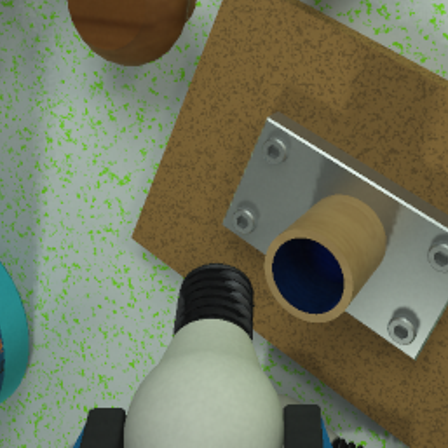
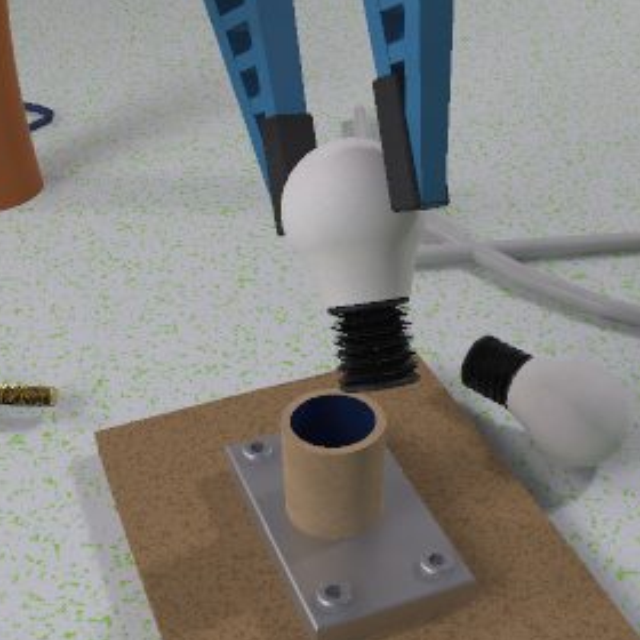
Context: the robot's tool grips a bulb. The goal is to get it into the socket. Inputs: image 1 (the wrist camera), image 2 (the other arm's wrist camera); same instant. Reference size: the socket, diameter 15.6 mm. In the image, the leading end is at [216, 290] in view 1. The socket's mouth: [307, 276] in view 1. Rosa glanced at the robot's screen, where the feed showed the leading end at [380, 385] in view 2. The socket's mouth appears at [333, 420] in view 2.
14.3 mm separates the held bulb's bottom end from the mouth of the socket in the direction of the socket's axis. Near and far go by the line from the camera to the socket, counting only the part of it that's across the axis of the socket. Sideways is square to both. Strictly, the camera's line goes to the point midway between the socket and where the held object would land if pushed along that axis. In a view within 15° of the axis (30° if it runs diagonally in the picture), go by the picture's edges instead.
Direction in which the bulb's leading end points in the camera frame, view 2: [0.14, 0.96, 0.25]
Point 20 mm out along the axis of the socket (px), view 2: [331, 327]
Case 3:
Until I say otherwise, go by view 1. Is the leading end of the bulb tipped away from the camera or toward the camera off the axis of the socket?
Away
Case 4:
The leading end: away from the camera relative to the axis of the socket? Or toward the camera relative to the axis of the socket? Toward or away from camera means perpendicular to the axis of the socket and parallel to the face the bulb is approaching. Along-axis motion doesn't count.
Away
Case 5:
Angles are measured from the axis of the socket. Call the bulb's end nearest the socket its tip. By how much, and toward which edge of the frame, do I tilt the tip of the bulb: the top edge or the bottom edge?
30° toward the bottom edge
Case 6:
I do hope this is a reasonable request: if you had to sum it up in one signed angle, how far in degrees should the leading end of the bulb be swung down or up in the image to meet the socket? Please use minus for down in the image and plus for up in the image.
-30°
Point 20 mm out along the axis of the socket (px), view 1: [259, 325]
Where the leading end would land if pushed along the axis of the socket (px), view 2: [378, 452]
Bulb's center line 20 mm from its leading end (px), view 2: [362, 264]
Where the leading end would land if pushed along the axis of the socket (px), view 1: [253, 259]
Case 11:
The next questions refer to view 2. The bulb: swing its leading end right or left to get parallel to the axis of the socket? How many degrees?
8° left
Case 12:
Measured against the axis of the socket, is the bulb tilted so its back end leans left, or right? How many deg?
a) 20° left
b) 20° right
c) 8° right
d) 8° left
d
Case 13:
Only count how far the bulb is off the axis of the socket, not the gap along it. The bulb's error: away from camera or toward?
Toward the camera.
